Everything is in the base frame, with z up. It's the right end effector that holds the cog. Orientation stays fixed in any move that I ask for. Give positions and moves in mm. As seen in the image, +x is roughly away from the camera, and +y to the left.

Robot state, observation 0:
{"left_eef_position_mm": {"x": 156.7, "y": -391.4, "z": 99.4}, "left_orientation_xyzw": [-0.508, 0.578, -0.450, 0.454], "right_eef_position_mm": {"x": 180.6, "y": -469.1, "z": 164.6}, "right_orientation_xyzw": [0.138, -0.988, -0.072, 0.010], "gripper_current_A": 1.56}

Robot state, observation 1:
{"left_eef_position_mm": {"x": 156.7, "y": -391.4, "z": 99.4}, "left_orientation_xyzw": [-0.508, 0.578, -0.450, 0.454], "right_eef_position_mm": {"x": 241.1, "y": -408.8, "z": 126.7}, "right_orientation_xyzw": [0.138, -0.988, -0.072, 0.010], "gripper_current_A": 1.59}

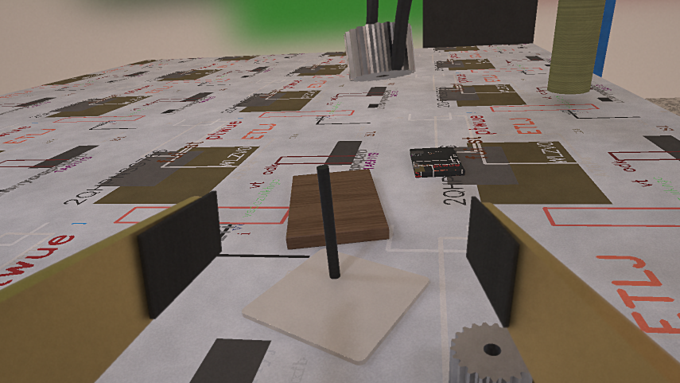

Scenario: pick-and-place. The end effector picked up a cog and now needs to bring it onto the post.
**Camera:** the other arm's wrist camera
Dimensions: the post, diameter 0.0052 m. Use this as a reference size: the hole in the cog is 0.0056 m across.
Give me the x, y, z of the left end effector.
{"x": 156.7, "y": -391.4, "z": 99.4}
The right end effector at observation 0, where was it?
{"x": 180.6, "y": -469.1, "z": 164.6}
